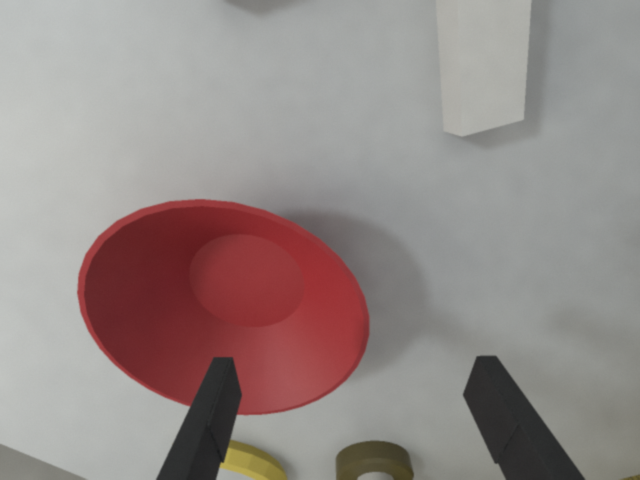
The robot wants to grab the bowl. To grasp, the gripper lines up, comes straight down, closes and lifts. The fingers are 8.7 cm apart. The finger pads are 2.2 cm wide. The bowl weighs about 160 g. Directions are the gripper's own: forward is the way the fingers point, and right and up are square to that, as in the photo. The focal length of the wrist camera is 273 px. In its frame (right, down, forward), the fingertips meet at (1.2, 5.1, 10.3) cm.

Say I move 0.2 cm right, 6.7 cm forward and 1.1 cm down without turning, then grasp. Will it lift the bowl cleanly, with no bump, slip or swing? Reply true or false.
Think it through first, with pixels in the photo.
Open fingertips: (274, 288) and (416, 287)
Their height above the table: 3.4 cm
Way in: clear.
The fingers overlap it by 1.6 cm from their tips.
Width at the pads: 2.2 cm
Once gripped, the pads press on it about 20° from head-on.
Weight: about 160 g
Center of mass: (241, 300), 7.6 cm horizontally from the middle of where it's gripped
That's more twist than the pads can resist.
Answer: false

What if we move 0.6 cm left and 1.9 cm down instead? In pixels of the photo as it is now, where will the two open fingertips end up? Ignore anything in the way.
(230, 406) and (443, 406)

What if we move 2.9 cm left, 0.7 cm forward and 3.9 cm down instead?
(194, 417) and (379, 417)
